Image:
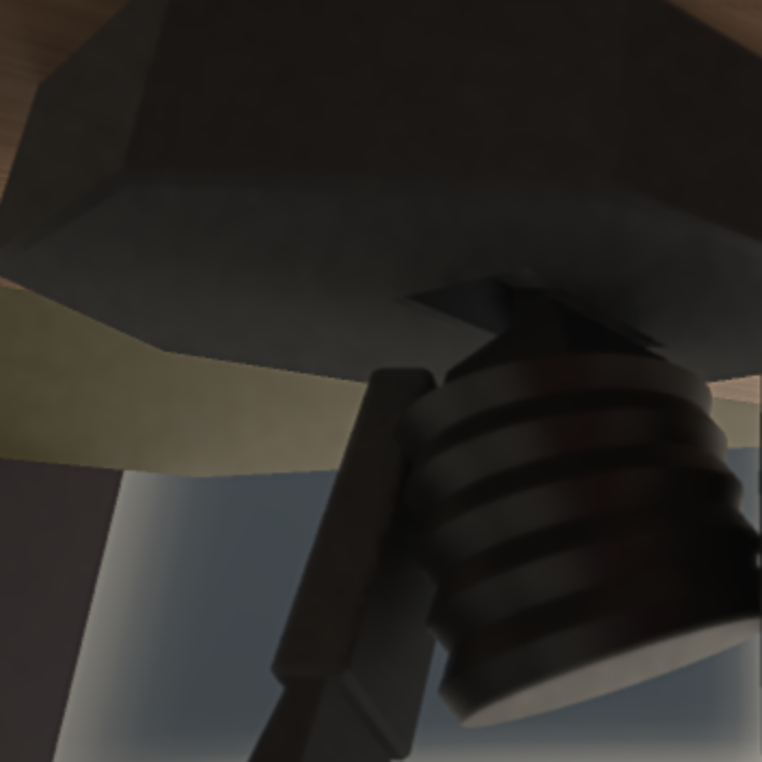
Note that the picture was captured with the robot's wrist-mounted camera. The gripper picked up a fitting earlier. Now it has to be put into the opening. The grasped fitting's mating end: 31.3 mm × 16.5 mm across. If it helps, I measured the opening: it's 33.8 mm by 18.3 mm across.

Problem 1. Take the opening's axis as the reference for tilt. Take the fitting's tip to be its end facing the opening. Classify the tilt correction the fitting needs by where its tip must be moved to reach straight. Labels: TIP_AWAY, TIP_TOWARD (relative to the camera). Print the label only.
TIP_TOWARD

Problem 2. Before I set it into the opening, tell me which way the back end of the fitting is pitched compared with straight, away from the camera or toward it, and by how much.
Toward the camera by 11°

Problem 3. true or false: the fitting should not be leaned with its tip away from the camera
true

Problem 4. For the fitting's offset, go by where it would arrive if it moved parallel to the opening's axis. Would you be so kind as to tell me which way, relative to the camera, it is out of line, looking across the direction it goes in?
Toward the camera

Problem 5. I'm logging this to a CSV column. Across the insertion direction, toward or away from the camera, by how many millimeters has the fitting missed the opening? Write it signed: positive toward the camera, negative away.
4

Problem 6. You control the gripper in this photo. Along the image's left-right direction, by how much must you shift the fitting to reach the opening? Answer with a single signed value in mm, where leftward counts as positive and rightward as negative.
+3 mm

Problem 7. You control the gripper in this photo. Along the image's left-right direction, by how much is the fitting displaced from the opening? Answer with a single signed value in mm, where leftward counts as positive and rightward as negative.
-3 mm

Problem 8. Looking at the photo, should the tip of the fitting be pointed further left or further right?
It should be pointed further right.

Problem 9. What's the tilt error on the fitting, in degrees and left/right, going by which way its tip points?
18° left

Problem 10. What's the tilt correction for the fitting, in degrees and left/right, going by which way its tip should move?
18° right
